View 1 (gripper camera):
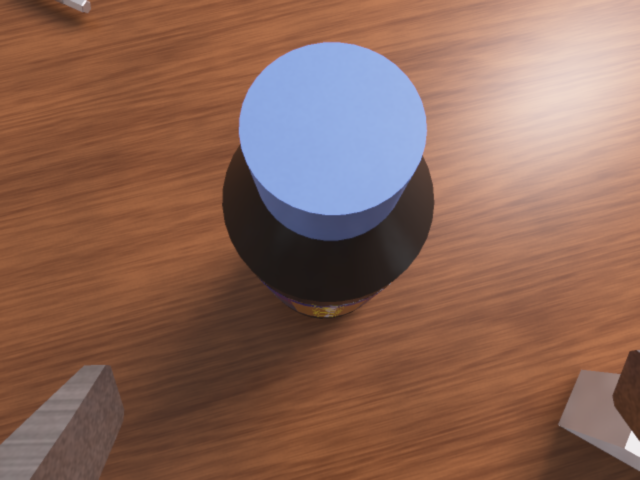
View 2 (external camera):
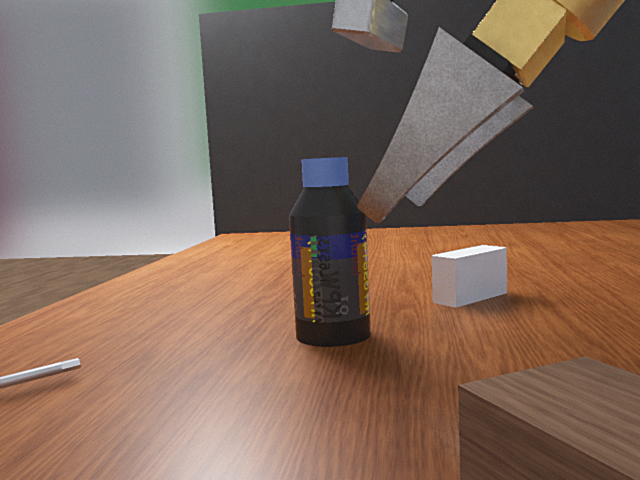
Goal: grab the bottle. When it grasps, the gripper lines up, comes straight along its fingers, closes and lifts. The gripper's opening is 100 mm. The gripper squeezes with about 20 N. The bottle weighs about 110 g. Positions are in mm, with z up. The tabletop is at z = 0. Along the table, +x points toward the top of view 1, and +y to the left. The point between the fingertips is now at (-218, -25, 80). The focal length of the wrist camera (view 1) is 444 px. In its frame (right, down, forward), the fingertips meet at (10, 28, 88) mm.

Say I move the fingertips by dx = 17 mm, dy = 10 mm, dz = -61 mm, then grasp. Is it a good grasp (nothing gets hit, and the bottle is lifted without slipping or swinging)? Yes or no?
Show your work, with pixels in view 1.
Open fingertips: (171, 315) and (464, 307)
Their height above the table: 19 mm
Way in: clear.
The fingers overlap it by 11 mm from their tips.
They only catch its edge, so the first finger pushes it aside.
Answer: No
